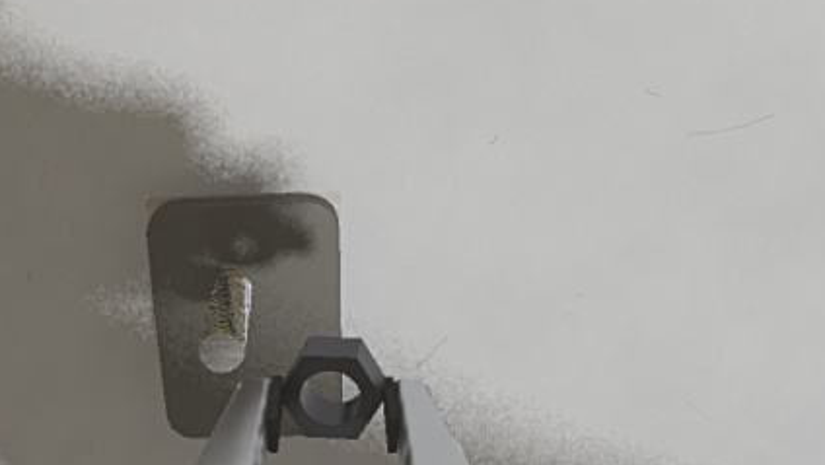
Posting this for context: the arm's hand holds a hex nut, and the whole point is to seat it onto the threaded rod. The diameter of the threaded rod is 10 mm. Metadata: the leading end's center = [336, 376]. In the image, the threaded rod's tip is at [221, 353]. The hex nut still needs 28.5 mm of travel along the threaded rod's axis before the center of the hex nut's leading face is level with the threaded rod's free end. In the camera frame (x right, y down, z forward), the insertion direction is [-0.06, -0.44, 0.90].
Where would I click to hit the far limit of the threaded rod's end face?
[221, 372]

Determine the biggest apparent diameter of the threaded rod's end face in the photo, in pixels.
44 px

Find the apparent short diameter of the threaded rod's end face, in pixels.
39 px

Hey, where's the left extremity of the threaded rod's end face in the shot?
[199, 352]

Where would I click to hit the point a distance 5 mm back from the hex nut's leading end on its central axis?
[333, 389]

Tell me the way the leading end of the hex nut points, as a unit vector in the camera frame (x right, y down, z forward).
[0.10, -0.41, 0.91]

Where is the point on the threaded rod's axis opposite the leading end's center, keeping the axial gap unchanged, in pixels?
[210, 422]

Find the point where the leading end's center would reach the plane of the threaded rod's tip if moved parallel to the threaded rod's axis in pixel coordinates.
[330, 312]

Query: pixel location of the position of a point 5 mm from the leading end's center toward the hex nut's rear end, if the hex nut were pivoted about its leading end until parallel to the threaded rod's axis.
[337, 390]

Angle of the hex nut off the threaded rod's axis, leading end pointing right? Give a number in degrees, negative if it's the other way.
9

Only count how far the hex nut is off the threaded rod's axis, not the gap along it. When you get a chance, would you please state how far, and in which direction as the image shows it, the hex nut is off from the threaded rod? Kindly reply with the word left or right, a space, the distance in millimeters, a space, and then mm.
right 22.8 mm

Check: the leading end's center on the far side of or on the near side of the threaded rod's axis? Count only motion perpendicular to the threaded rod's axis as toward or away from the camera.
Near side

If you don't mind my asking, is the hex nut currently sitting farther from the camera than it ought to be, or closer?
closer
